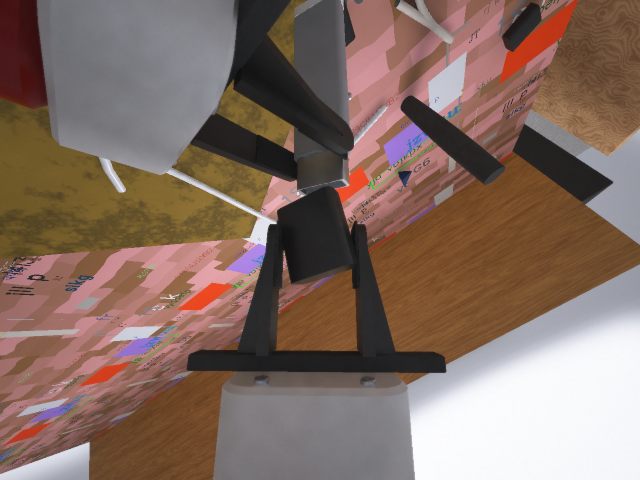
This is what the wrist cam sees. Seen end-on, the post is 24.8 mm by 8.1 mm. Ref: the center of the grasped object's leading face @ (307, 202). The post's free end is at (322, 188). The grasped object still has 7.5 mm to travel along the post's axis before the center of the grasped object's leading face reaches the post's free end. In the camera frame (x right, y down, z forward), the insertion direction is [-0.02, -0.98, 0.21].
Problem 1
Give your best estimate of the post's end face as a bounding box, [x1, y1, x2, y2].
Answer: [296, 178, 350, 196]
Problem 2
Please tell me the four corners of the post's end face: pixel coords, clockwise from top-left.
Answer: (296, 190), (344, 178), (350, 185), (304, 196)
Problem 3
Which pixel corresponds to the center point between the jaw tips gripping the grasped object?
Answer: (317, 225)
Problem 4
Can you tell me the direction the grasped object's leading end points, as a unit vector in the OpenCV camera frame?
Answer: [-0.23, -0.93, 0.30]
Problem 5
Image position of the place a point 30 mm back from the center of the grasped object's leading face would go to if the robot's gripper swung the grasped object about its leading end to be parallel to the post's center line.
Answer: (307, 267)
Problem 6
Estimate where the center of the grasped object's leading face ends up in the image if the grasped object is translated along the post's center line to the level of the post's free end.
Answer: (306, 187)
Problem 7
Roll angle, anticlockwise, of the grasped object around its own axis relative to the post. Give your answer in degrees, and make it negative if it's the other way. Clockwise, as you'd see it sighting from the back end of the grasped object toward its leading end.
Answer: +2
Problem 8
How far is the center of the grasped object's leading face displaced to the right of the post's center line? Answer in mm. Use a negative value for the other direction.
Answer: -8
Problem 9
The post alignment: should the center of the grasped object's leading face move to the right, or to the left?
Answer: right
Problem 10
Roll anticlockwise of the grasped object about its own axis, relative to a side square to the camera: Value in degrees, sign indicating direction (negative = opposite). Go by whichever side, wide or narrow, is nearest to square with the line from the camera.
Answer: +26
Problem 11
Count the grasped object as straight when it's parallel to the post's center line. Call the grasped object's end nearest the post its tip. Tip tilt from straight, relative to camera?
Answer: 6° away from the camera.
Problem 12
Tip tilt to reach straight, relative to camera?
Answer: 6° toward the camera.
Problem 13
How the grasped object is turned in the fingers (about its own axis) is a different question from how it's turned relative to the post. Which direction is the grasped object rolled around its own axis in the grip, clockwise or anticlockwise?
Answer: anticlockwise
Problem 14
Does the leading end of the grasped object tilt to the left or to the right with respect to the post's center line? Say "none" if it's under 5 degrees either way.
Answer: left
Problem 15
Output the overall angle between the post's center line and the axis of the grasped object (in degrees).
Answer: 13 degrees
